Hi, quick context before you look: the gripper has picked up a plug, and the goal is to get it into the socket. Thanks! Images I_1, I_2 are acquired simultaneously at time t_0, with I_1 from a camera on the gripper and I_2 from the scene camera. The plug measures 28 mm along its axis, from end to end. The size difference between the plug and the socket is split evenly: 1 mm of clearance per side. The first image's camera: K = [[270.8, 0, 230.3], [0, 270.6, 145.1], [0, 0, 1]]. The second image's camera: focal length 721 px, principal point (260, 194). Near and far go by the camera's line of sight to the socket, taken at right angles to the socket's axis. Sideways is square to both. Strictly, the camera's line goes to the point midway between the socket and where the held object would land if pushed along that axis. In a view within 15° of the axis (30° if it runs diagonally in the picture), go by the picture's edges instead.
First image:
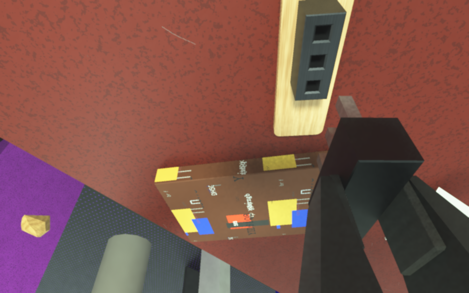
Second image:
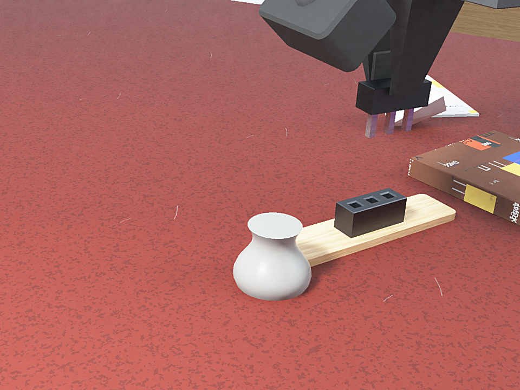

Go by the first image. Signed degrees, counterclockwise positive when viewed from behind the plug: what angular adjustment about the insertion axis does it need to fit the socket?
+4
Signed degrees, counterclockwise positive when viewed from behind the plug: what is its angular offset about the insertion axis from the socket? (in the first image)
-4
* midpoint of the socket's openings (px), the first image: (317, 62)
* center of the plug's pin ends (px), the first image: (331, 131)
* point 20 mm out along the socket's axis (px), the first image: (330, 90)
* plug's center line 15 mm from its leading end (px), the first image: (345, 168)
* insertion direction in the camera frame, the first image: [0.00, -0.72, 0.69]
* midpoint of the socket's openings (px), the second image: (372, 199)
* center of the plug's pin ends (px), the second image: (388, 133)
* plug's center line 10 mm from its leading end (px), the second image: (390, 115)
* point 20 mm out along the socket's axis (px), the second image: (376, 166)
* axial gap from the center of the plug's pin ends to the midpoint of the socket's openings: 40 mm
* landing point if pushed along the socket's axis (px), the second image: (379, 202)
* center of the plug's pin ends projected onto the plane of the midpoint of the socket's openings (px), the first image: (307, 66)
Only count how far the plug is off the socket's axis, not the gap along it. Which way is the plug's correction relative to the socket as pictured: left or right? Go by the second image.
Left
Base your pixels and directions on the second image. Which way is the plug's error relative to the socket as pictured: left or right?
Right
